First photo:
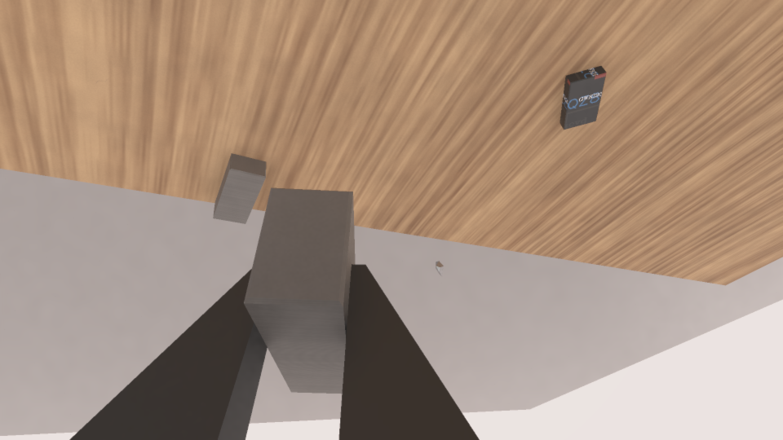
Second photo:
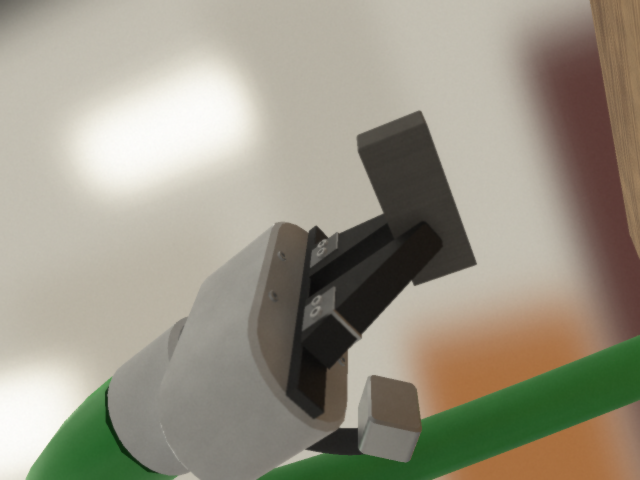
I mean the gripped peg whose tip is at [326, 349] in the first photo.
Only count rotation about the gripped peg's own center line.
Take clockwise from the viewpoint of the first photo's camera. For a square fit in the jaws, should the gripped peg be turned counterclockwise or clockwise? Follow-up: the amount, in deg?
1.6° counterclockwise
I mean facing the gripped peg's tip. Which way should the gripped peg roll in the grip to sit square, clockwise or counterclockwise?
clockwise
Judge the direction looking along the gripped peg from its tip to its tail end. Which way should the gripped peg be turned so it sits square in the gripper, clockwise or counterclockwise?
clockwise
